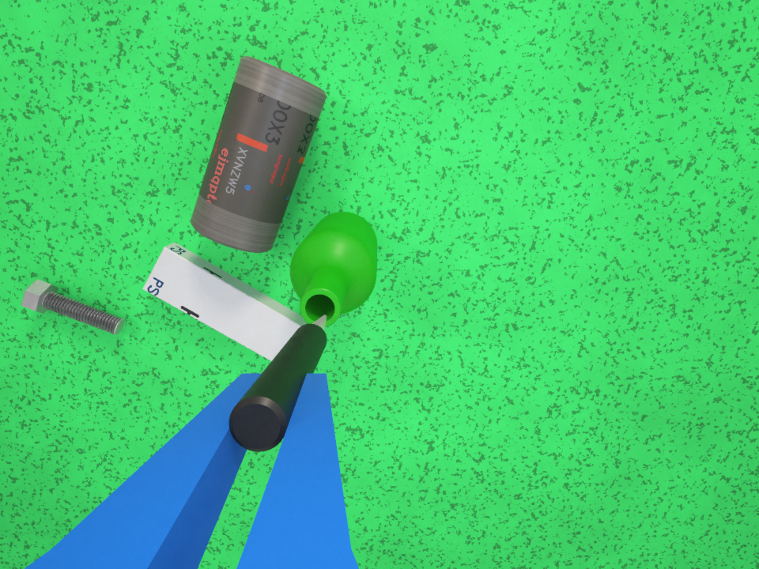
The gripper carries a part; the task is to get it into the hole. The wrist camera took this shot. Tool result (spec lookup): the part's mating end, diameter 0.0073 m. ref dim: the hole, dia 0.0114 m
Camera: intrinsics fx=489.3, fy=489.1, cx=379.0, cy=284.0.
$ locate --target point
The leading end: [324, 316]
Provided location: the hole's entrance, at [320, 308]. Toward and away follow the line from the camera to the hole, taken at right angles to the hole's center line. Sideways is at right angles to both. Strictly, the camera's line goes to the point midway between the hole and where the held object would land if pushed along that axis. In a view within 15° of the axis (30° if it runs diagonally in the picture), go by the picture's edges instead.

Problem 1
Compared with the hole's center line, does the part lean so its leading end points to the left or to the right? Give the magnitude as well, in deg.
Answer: Right, 3°
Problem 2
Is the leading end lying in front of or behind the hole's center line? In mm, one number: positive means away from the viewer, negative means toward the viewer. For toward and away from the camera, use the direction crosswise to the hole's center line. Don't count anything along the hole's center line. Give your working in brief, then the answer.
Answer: Leading end at [324, 316], hole at [320, 308]
Gap along the axis ≈ 1.5 mm
Pushed straight in, it lands at [325, 315]
Its miss has a component of 4.9 px away from the viewer
Scale that way ≈ 2.45 px/mm
Offset = 4.9 / 2.45 = 2.0 mm
Answer: +2.0
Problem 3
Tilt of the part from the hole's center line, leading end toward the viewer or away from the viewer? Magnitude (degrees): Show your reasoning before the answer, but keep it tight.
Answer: Leading end at [324, 316]
50 mm back along its center line: [304, 349]
If it were straight, that would be at [305, 373]
The difference has a component of 22.3 px toward the viewer
At about 3.23 px/mm, that's 22.3 / 3.23 = 6.9 mm
Its back end leans asin(6.9 / 50) = 8° that way, so its leading end points away from the viewer
Answer: Away, 8°
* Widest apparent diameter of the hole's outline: 30 px
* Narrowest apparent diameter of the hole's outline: 28 px
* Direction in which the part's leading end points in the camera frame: [0.00, -0.12, 0.99]
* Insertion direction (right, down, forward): [0.00, -0.26, 0.96]
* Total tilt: 9°
